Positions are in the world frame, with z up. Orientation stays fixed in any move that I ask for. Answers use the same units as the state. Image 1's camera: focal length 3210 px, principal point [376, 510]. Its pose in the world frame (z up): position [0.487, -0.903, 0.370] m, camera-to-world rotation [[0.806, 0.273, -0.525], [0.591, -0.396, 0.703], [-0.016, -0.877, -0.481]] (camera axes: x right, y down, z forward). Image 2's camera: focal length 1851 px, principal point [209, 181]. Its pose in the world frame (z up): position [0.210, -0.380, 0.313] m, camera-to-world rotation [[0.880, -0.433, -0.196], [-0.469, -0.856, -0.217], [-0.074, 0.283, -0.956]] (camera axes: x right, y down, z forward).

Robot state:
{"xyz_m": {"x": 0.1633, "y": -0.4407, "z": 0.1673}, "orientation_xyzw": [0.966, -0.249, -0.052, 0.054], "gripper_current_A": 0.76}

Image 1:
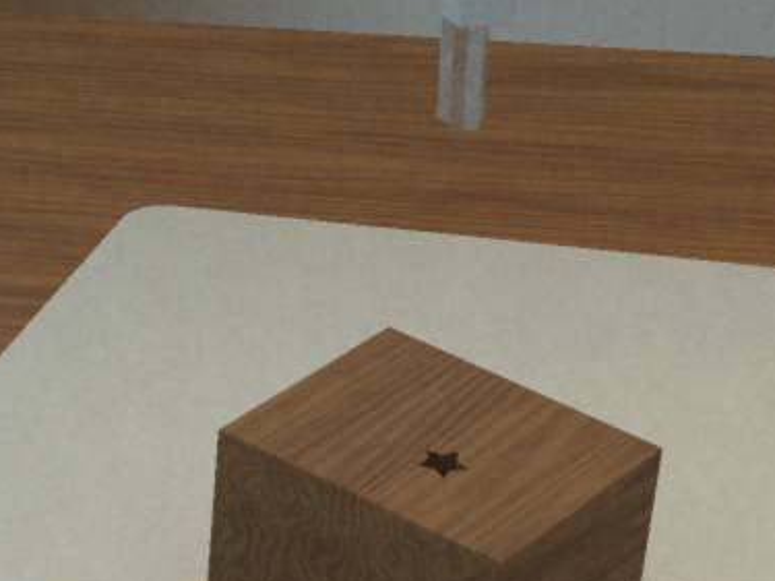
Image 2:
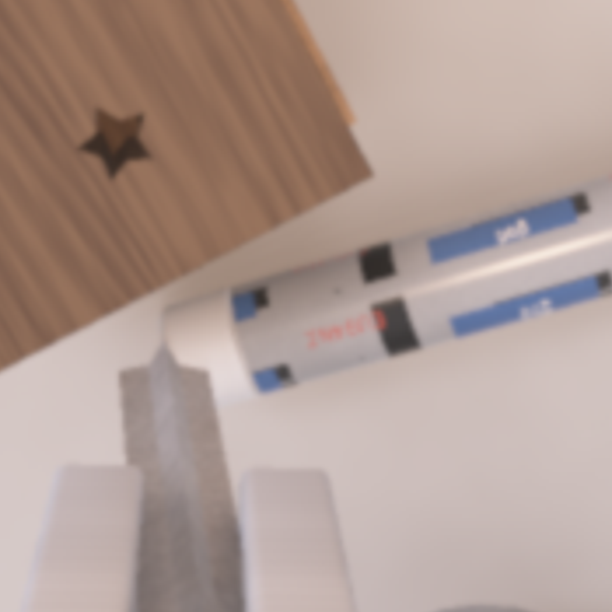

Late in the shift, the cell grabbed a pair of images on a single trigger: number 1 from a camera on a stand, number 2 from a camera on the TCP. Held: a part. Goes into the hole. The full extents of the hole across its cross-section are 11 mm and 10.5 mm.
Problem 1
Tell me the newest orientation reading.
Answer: [0.966, -0.249, -0.052, 0.054]
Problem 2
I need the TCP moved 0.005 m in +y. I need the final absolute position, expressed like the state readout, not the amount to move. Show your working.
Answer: Now at {"x": 0.1633, "y": -0.4407, "z": 0.1673}
Move by {"x": 0.0000, "y": 0.0050, "z": 0.0000}
x: 0.1633 + 0.0000 = 0.1633
y: -0.4407 + 0.0050 = -0.4357
z: 0.1673 + 0.0000 = 0.1673
Final answer: {"x": 0.1633, "y": -0.4357, "z": 0.1673}
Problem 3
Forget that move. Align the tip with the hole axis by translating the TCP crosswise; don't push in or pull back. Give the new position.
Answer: {"x": 0.1622, "y": -0.4314, "z": 0.1674}
